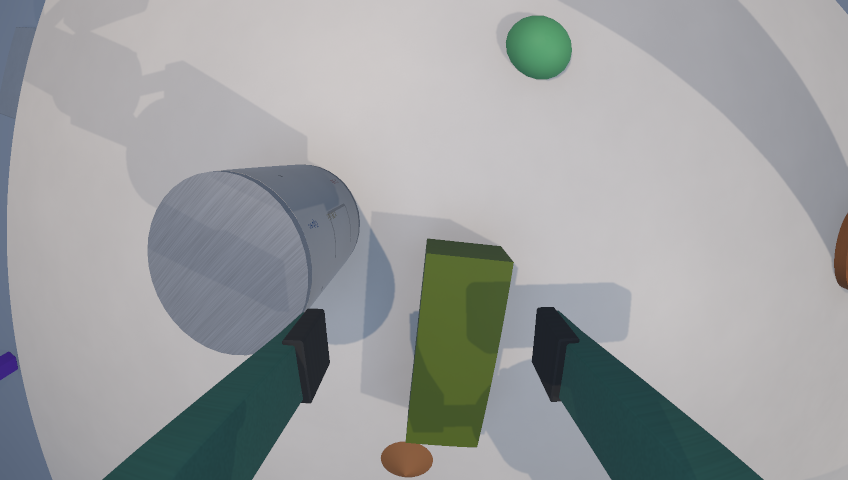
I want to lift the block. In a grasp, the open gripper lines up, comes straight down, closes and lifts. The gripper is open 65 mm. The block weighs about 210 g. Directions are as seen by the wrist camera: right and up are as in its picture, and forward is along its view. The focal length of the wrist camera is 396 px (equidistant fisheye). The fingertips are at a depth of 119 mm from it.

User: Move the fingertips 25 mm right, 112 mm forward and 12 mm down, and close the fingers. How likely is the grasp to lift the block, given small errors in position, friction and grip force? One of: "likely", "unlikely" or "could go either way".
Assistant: could go either way

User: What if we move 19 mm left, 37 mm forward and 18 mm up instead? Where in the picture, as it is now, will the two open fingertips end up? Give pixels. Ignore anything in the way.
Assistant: (302, 271) and (462, 270)

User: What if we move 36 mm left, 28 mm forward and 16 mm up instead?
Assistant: (257, 277) and (420, 278)

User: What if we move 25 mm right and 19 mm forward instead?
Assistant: (407, 325) and (582, 320)

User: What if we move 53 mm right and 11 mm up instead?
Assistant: (495, 304) and (672, 295)
